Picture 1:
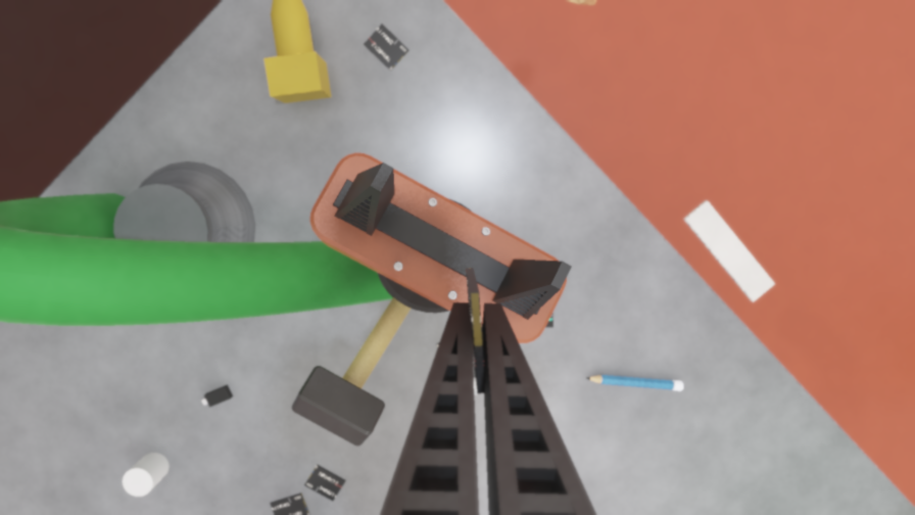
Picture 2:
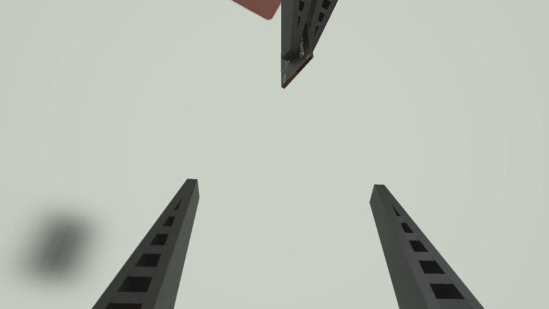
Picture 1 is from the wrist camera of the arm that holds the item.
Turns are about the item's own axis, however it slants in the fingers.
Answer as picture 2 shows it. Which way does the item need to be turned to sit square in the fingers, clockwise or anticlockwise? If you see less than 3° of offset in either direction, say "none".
Anticlockwise
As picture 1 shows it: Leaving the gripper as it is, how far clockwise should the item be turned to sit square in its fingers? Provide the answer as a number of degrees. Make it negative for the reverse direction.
+6.2
